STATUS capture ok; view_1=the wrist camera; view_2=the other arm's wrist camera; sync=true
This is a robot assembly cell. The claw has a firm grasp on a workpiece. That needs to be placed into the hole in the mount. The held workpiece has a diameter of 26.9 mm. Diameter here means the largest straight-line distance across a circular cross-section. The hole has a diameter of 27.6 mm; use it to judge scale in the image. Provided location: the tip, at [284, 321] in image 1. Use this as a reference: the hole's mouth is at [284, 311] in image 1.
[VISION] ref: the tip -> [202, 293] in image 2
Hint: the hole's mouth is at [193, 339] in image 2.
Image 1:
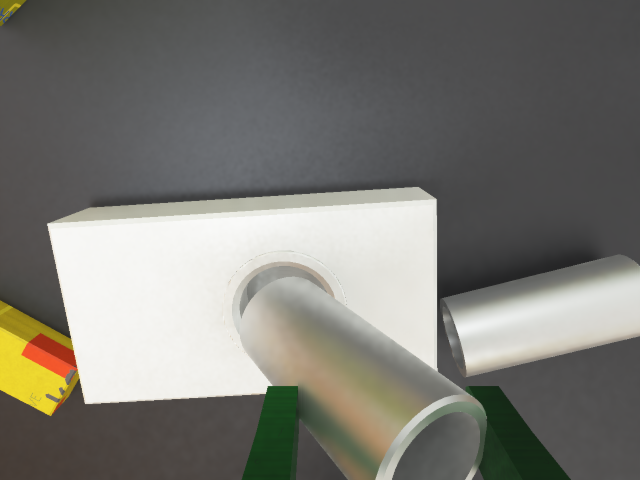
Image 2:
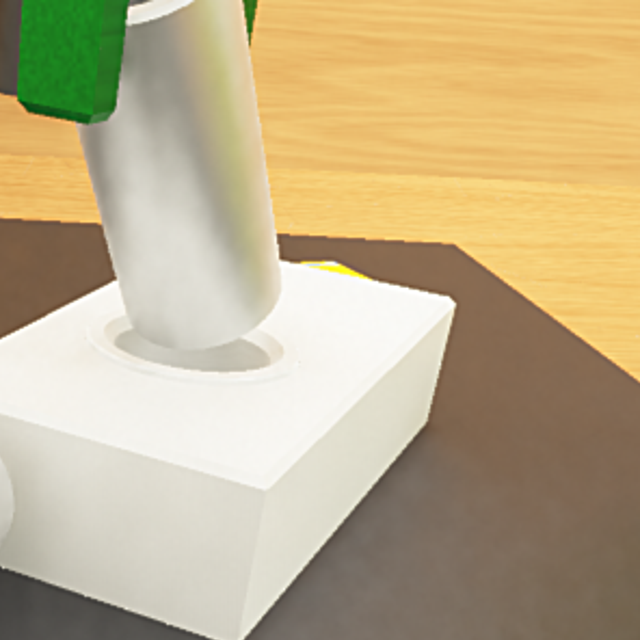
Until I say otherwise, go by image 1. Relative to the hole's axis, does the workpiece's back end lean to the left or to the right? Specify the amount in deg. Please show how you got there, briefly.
Tip at [284, 321]
50 mm back along its center line: [398, 429]
If it were straight, that would be at [264, 437]
The difference has a component of 135.7 px to the right
At about 5.32 px/mm, that's 135.7 / 5.32 = 25.5 mm
Its back end leans asin(25.5 / 50) = 31° that way, so its tip points to the left
So: Right, 31 deg
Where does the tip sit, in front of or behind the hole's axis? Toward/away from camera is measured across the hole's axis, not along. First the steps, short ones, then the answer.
Image 1: tip at [284, 321], hole at [284, 311]
Image 2: tip at [202, 293], hole at [193, 339]
Let g be the gap along the axis, d the offset away from image 1's camera, and s the offset to the right in image 1
s ≈ 0.5 mm
In image 1 it looks 2.7 mm out along the axis: 0.39 g + 0.92 d = 2.7
In image 2 it looks 8.0 mm out along the axis: 0.95 g + 0.17 d - 0.26 s = 8.0
Solving: g = 8.7 mm, d = -0.7 mm
So: In front
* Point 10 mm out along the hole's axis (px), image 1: [282, 326]
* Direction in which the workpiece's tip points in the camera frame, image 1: [-0.51, -0.28, 0.82]
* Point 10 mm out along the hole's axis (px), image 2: [202, 284]
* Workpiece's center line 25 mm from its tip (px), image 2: [178, 174]
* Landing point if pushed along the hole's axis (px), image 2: [195, 341]
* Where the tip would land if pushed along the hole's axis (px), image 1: [286, 309]
